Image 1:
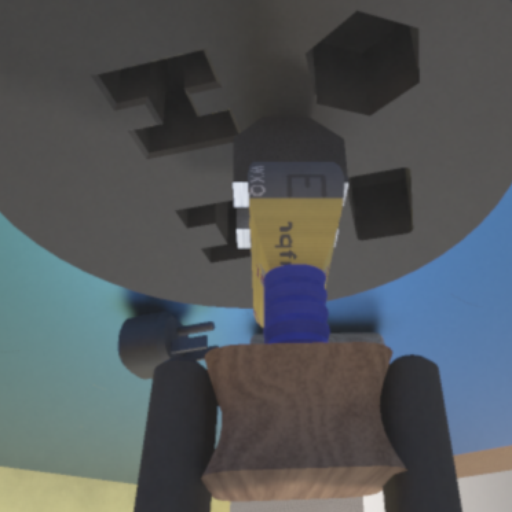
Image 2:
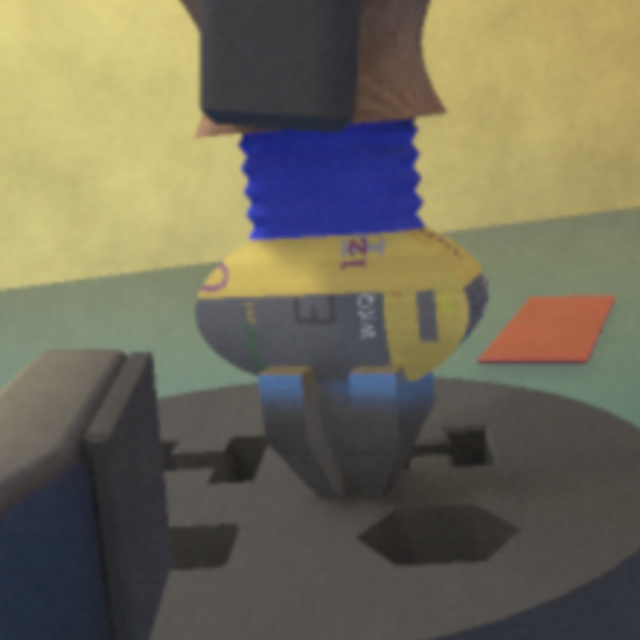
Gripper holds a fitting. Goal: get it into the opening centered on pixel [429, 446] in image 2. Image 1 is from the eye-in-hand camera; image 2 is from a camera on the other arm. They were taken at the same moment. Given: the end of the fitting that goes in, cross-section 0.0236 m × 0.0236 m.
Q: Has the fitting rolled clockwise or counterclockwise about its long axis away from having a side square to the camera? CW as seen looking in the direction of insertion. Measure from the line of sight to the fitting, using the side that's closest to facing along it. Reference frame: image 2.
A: Clockwise

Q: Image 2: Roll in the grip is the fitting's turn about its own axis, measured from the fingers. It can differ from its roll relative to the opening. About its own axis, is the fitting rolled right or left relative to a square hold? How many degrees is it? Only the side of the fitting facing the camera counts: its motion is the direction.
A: 3 degrees left

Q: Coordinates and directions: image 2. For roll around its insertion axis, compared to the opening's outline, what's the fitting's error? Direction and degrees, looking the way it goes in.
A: Clockwise 16°

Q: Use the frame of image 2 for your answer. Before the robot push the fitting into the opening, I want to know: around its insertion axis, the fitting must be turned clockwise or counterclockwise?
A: Counterclockwise

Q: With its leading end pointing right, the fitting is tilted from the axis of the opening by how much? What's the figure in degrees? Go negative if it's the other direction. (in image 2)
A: 1

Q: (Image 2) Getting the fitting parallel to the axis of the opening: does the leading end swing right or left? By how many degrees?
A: 1 degree left

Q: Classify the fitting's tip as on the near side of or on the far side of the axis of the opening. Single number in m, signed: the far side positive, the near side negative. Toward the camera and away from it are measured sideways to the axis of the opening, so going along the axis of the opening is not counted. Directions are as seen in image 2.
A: -0.0228
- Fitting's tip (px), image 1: (285, 134)
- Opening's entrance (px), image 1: (173, 109)
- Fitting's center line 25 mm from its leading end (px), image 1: (288, 220)
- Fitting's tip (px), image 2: (359, 488)
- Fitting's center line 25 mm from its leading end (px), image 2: (347, 352)
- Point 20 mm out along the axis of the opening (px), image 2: (424, 349)
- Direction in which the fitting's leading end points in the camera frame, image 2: [0.09, 0.95, 0.30]
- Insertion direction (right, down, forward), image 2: [0.07, 0.95, 0.30]
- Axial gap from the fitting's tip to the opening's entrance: 0.0007 m
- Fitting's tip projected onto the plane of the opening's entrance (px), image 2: (360, 491)
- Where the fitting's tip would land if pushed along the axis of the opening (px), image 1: (285, 132)

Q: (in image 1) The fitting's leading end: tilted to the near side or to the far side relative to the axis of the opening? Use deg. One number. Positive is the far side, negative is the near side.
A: -1

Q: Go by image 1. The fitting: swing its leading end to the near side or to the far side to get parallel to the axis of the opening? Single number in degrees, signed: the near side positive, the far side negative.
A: -1
